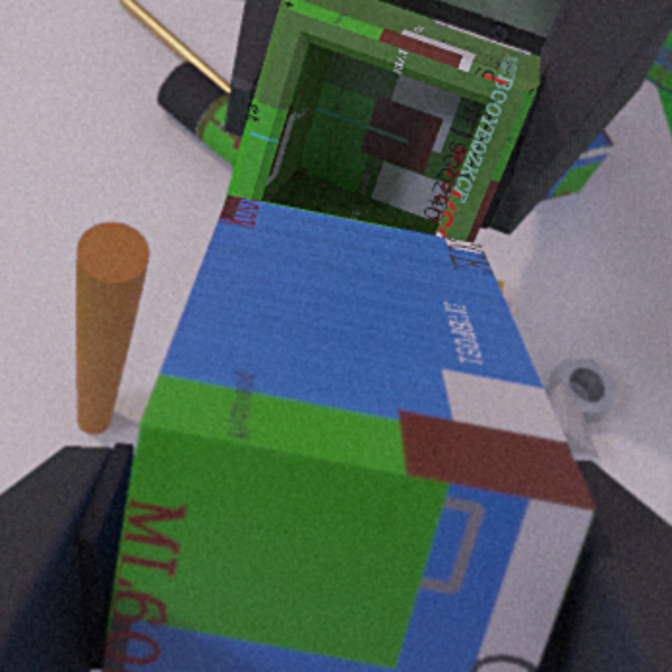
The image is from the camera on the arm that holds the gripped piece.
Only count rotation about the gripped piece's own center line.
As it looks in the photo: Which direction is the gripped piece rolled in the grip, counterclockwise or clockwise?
Clockwise
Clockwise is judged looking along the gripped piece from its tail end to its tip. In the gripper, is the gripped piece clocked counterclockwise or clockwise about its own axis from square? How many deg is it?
Clockwise, 10.6°
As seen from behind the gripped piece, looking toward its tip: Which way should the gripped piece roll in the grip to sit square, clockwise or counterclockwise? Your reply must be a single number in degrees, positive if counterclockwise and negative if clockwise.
10.6
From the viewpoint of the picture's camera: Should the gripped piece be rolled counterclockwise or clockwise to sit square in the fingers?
Counterclockwise
